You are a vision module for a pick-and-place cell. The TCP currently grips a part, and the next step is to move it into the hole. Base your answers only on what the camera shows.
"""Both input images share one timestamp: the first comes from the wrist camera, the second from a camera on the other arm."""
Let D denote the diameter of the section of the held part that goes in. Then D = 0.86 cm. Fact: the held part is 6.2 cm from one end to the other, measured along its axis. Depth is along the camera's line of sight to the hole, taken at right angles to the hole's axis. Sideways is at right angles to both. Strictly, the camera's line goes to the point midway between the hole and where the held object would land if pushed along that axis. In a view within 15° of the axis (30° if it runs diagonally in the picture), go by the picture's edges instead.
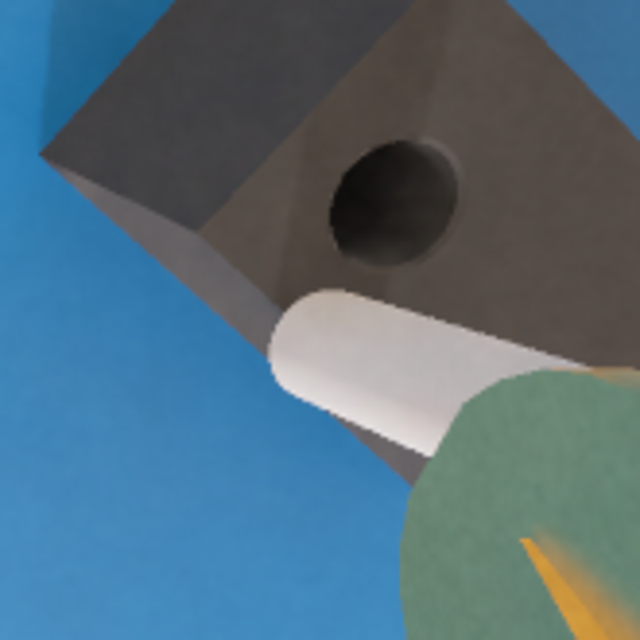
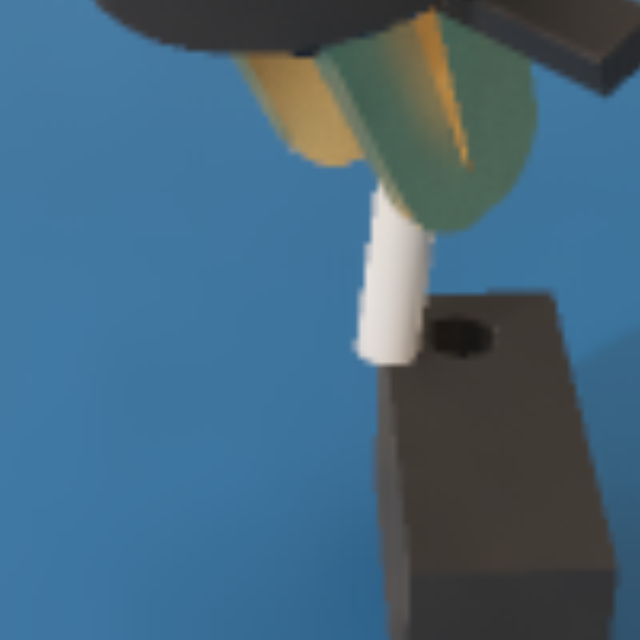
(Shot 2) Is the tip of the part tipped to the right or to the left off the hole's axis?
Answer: Left
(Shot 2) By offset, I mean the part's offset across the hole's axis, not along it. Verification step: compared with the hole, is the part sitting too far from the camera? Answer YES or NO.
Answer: NO
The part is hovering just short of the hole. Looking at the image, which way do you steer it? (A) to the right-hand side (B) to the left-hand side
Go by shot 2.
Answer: A
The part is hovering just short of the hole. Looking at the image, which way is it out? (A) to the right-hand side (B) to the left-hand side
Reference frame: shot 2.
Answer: B
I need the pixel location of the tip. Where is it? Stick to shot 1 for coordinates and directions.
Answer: [323, 345]
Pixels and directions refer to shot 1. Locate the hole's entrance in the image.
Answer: [397, 206]
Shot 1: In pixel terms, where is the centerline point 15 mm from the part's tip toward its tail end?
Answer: [461, 398]
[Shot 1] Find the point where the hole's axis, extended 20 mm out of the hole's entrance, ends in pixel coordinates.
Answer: [596, 275]
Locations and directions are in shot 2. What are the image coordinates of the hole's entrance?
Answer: [461, 335]
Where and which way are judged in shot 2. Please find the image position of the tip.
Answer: [386, 348]
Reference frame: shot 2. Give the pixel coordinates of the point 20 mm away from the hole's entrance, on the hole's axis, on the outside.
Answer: [467, 214]
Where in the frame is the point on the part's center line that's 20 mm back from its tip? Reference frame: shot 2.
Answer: [403, 225]
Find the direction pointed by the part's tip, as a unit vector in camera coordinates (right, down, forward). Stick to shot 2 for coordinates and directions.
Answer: [-0.13, 0.87, 0.47]
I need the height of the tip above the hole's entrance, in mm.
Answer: 0.5 mm
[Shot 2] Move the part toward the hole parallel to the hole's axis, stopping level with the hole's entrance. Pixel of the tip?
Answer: [386, 351]
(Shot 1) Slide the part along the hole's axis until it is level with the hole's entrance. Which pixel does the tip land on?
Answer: [319, 343]
